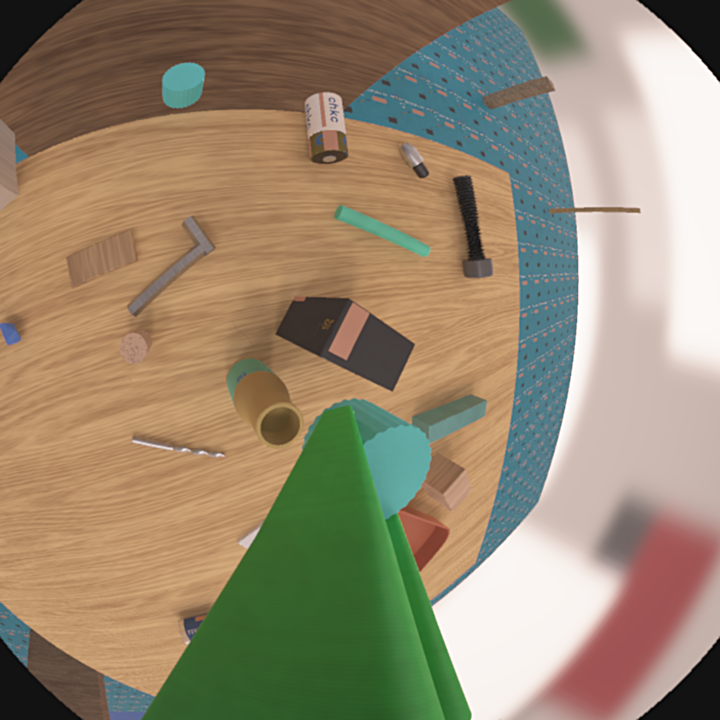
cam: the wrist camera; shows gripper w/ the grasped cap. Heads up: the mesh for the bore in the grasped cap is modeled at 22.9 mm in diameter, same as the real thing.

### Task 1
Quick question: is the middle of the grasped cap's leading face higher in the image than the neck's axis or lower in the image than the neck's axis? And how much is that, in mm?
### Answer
13.6 mm higher
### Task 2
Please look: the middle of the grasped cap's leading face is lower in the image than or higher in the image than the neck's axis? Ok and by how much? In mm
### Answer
13.6 mm higher
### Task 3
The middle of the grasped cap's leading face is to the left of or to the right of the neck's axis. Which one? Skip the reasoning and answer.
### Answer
Right
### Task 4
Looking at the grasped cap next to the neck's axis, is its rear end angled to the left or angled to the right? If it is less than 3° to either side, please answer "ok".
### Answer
ok
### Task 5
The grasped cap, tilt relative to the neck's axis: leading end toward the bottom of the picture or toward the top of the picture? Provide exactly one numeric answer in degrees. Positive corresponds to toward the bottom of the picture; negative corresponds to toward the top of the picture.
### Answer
+1
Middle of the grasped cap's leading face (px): [346, 443]
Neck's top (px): [280, 426]
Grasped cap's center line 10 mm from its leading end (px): [366, 460]
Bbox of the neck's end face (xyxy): [256, 403, 303, 448]
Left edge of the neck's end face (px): [257, 431]
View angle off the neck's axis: 30°
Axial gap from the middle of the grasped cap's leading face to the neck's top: 45.1 mm
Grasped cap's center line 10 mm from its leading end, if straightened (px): [366, 460]
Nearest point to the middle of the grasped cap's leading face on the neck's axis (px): [327, 487]
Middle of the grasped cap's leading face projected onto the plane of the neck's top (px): [292, 394]
